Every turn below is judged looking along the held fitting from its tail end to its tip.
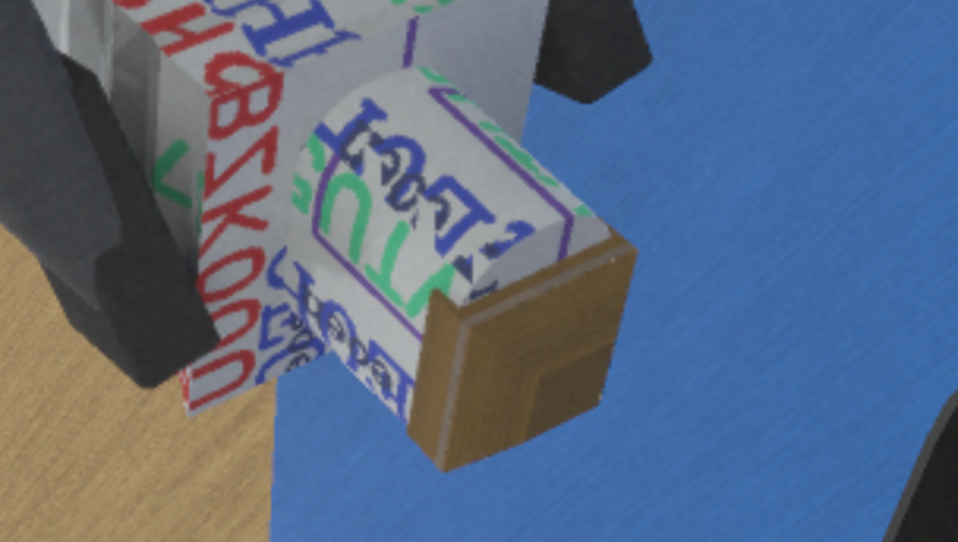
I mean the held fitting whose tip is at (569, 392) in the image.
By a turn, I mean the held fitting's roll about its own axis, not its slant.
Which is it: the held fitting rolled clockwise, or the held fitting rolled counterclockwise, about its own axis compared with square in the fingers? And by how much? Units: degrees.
Counterclockwise, 14.6°
